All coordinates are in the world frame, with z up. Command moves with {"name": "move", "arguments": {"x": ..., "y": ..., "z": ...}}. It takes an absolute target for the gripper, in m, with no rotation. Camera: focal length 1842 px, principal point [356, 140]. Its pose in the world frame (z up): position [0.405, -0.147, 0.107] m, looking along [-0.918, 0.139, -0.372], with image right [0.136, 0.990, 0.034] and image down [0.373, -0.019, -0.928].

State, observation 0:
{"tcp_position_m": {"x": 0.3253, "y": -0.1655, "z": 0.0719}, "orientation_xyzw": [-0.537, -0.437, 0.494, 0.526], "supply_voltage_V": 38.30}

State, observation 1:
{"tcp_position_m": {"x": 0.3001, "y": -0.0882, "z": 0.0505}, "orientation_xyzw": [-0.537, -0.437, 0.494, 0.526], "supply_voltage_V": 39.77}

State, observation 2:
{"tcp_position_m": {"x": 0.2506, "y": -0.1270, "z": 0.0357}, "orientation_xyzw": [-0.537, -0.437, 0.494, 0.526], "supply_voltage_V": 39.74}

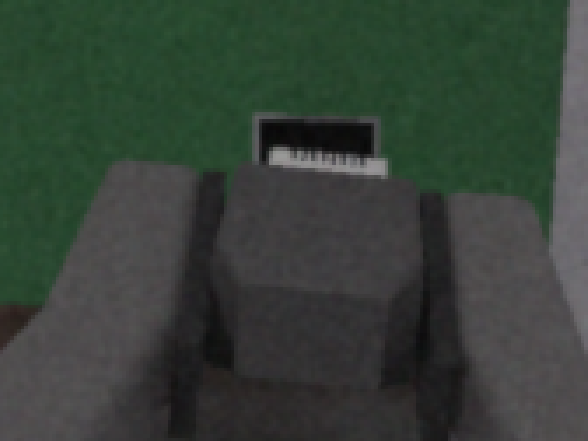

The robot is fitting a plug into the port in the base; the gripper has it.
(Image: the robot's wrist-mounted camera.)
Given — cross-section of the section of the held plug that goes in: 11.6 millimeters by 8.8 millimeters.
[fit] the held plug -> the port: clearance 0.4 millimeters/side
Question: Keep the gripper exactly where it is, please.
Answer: {"name": "move", "arguments": {"x": 0.2506, "y": -0.1270, "z": 0.0357}}

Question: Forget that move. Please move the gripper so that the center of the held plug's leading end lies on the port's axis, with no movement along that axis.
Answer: {"name": "move", "arguments": {"x": 0.2504, "y": -0.1282, "z": 0.0353}}

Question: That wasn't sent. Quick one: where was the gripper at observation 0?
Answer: {"x": 0.3253, "y": -0.1655, "z": 0.0719}
